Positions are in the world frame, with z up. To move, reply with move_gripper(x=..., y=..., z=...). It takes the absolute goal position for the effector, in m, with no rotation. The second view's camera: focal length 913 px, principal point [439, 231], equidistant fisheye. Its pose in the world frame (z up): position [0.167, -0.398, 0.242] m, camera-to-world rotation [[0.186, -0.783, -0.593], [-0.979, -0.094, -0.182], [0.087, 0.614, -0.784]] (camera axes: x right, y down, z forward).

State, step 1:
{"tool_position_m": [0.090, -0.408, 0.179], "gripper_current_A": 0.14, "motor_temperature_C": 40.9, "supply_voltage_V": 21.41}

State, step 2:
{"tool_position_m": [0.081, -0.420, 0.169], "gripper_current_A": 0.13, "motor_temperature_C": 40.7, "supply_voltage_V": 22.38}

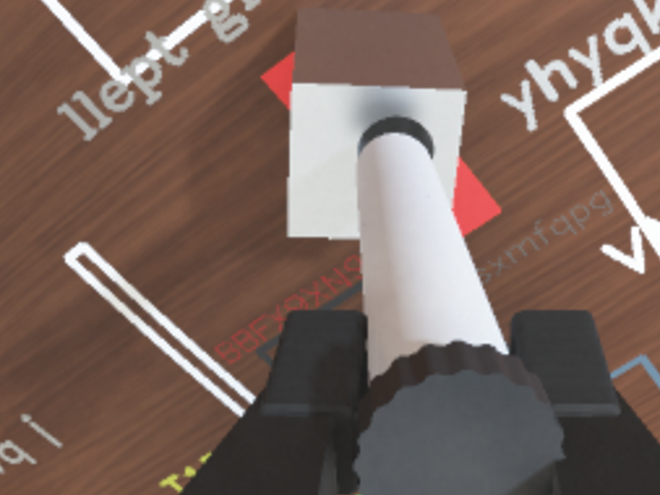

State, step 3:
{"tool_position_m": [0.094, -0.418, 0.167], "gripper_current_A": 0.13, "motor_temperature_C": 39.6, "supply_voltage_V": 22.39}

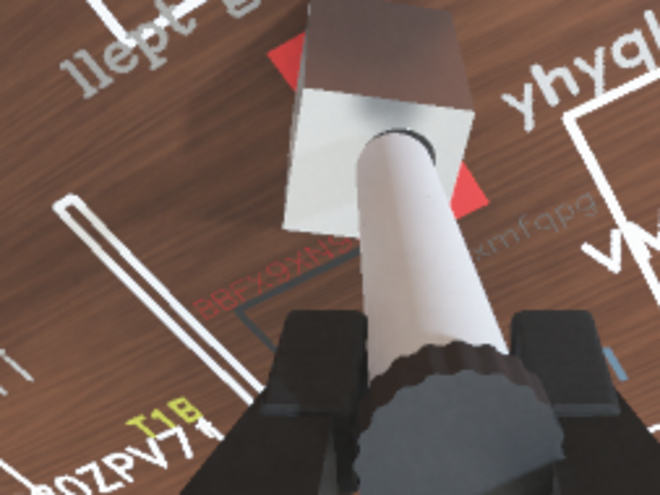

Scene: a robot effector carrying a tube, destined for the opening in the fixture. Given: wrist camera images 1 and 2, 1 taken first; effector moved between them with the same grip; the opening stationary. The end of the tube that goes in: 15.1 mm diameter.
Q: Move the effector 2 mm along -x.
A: move_gripper(x=0.092, y=-0.418, z=0.167)

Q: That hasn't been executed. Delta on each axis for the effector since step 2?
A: [0.013, 0.002, -0.002]

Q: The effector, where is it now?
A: [0.094, -0.418, 0.167]
